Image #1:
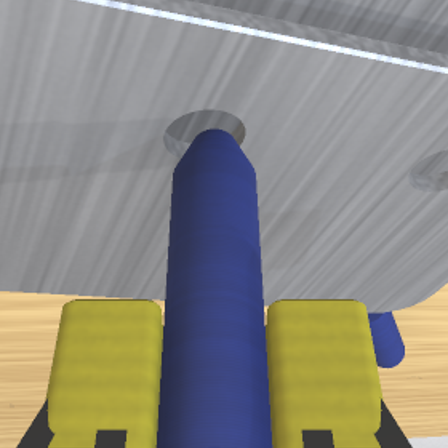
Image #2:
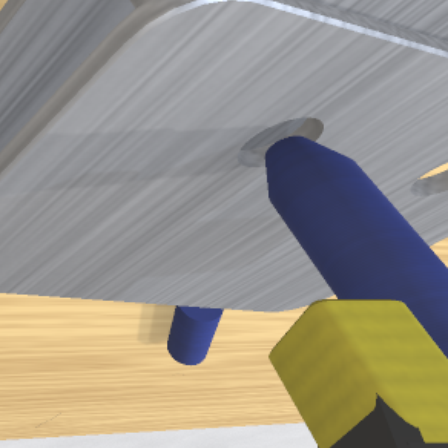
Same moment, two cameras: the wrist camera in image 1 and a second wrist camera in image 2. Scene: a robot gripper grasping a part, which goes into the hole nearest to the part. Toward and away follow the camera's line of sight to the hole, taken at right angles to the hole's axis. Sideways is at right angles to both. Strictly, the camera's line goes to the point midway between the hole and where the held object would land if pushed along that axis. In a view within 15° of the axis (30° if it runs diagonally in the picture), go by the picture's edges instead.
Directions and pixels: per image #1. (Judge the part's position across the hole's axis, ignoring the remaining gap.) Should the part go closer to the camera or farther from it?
Closer
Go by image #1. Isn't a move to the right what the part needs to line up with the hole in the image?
No
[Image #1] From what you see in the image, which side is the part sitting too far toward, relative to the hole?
The right
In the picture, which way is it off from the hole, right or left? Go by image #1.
right
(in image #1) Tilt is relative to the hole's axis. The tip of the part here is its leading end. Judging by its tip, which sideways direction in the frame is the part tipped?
Right
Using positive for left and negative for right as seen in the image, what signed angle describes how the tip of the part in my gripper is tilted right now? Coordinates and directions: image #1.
-6°
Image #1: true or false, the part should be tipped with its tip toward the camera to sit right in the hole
true
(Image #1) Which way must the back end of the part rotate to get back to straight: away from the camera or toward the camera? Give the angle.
Away from the camera, 10°
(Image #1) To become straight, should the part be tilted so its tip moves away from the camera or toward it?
It should be tilted so its tip moves toward the camera.
